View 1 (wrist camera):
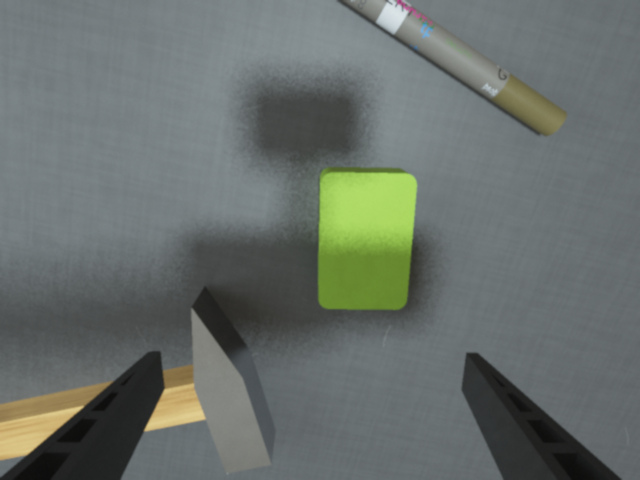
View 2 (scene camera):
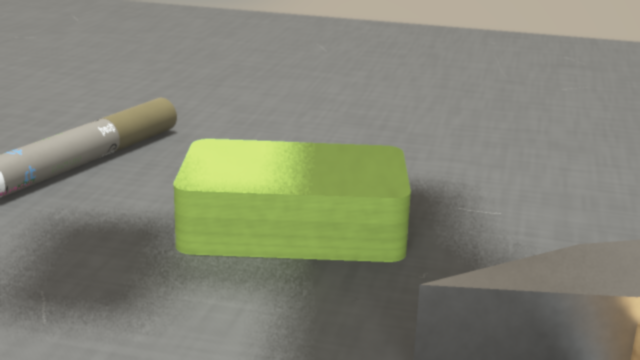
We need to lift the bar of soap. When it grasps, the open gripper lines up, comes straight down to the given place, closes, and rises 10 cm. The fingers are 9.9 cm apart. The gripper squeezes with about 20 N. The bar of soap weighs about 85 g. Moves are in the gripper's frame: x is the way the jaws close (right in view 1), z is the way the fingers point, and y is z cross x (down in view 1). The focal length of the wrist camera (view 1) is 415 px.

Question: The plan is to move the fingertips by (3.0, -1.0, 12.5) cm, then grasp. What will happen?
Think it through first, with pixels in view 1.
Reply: Open fingertips: (282, 234) and (444, 235)
Their height above the table: 1.0 cm
Way in: clear.
The fingers overlap it by 1.4 cm from their tips.
Width at the pads: 5.3 cm
Once gripped, the pads press on it head-on.
Weight: about 85 g
Center of mass: (363, 238), 0.1 cm horizontally from the middle of where it's gripped
The pads can hold that.
Answer: It's held firmly, and lifts cleanly.

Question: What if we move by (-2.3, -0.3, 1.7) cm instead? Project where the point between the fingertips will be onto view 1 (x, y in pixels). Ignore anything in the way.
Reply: (252, 335)
